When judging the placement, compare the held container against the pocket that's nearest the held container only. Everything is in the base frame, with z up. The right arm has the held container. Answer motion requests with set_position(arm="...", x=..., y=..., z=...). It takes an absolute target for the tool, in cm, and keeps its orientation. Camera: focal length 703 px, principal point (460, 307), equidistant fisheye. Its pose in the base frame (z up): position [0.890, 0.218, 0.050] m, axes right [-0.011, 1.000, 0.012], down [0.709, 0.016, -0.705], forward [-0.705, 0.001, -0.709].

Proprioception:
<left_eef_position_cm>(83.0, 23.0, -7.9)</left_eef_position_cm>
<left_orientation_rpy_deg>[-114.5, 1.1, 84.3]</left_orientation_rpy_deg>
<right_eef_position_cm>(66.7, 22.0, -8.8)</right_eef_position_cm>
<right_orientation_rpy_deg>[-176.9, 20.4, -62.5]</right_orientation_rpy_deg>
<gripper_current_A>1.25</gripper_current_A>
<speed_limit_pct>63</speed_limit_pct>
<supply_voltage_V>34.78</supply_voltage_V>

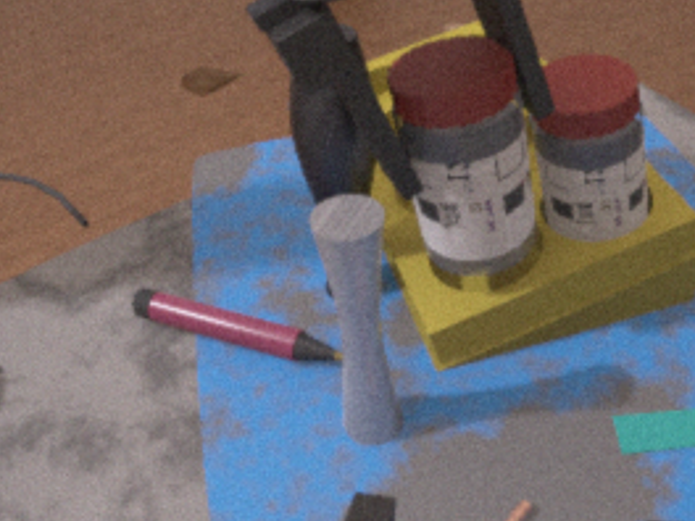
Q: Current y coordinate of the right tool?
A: 22.0 cm
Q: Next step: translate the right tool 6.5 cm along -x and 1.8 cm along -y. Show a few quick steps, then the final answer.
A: Now at (66.7, 22.0, -8.8)
Move by (-6.5, -1.8, 0.0)
x: 66.7 - 6.5 = 60.2
y: 22.0 - 1.8 = 20.2
z: -8.8 + 0.0 = -8.8
Answer: set_position(arm="right", x=60.2, y=20.2, z=-8.8)
